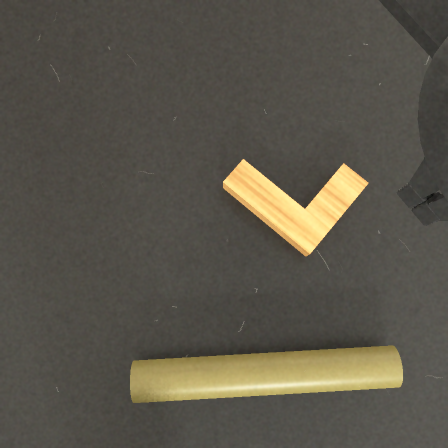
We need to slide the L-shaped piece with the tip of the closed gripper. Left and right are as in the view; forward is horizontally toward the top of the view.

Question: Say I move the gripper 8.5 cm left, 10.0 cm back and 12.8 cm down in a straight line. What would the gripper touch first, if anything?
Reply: The rod
